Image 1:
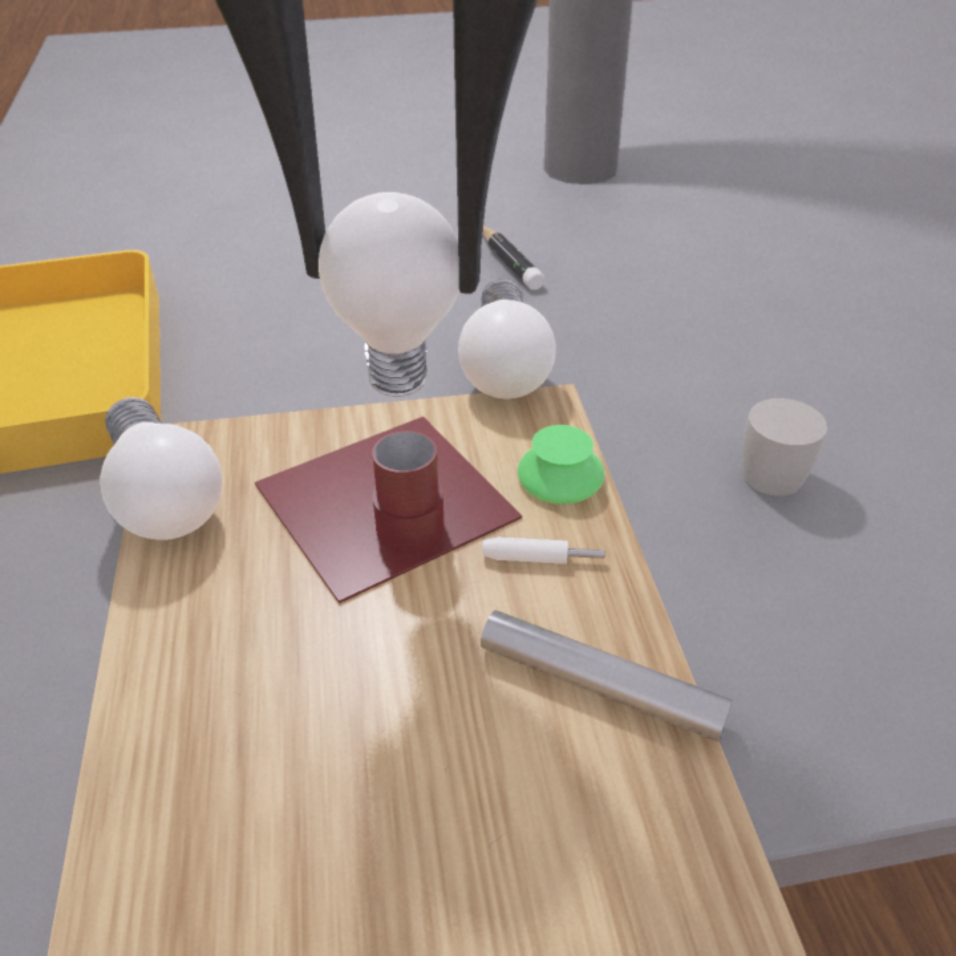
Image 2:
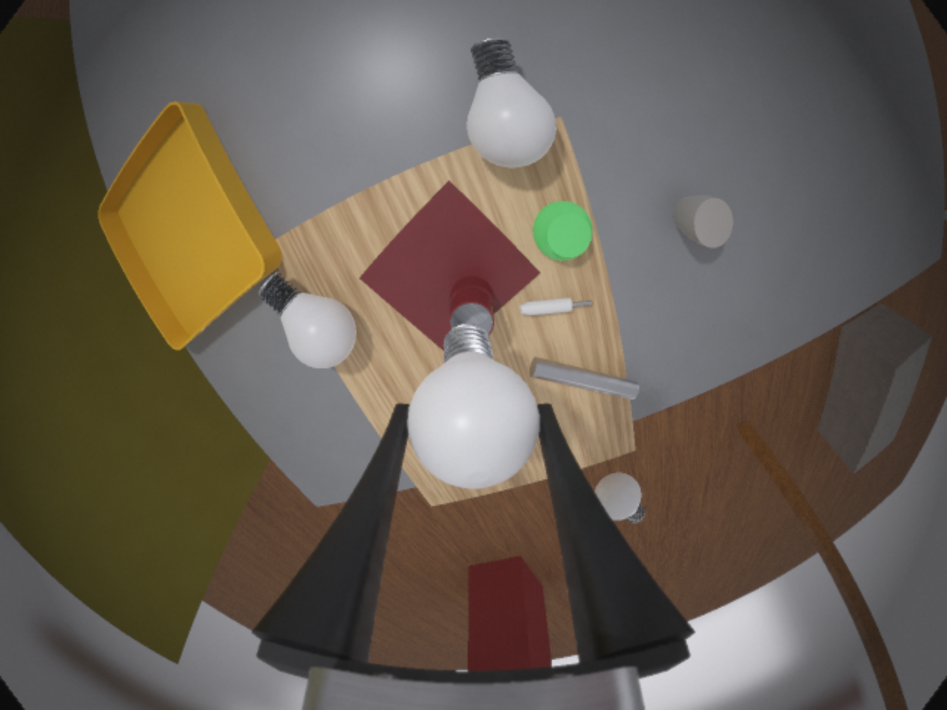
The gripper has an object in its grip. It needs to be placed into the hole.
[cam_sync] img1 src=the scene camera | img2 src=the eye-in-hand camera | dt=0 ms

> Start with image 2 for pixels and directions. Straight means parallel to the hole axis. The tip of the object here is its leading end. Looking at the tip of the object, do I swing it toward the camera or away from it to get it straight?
Away

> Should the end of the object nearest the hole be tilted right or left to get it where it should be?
right

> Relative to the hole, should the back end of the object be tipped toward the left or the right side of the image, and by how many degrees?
Toward the left side, 4 degrees

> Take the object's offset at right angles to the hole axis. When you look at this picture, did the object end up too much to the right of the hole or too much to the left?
left

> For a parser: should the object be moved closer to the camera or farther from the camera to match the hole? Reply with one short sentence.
It should be moved farther from the camera.

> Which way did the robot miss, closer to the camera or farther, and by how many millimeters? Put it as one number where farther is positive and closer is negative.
-5.1 mm

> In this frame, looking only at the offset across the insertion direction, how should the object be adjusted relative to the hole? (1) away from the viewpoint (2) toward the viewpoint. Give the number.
1
